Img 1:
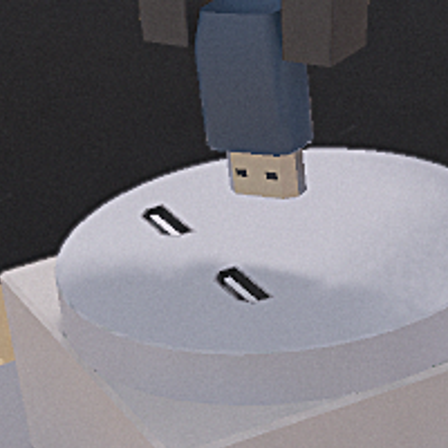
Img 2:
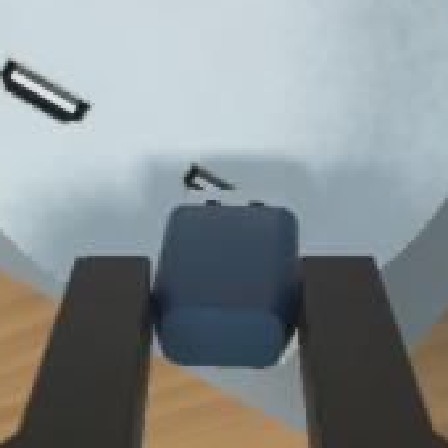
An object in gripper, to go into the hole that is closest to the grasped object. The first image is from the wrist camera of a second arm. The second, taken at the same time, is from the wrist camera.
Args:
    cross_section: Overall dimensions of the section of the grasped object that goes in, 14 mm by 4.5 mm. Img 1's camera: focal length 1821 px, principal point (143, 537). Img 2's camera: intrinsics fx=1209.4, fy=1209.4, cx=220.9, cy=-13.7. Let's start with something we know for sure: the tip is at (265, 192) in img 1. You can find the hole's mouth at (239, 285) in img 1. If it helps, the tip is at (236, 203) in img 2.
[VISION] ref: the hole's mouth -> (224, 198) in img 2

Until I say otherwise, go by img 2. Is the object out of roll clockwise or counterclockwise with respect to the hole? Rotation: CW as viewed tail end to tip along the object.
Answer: counterclockwise
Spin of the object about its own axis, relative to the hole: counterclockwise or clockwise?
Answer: counterclockwise
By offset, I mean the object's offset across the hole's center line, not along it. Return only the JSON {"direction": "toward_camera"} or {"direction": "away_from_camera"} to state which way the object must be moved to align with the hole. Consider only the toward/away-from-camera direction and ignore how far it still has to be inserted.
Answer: {"direction": "away_from_camera"}
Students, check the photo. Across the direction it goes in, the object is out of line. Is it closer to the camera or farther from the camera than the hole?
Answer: Closer
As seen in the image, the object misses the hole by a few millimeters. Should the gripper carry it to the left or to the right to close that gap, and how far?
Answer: To the left, 2 mm
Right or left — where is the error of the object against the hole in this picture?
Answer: Right
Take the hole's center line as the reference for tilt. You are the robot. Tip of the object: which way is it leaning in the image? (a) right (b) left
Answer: a
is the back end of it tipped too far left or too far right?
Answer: left
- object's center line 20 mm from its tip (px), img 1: (253, 81)
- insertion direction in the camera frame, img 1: [0.13, 0.82, 0.56]
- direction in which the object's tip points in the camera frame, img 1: [0.14, 0.84, 0.52]
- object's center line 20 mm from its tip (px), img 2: (227, 279)
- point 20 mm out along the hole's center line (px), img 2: (220, 269)
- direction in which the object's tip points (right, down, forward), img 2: [0.07, -0.32, 0.94]
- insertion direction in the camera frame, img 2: [0.03, -0.35, 0.94]
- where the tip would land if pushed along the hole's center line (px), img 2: (238, 154)
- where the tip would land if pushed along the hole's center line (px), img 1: (273, 268)
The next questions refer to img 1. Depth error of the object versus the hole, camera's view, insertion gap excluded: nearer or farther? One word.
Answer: farther
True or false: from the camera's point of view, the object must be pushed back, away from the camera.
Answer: False
